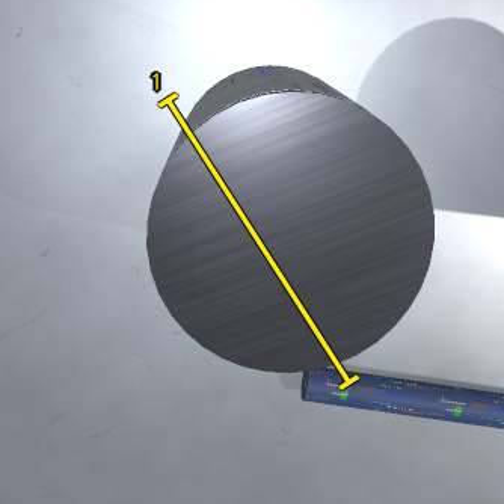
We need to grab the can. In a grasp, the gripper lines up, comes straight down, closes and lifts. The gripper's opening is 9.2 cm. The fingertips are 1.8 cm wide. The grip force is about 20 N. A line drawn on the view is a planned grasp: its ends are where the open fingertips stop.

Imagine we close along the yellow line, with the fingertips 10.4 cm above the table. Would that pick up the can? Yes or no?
Yes
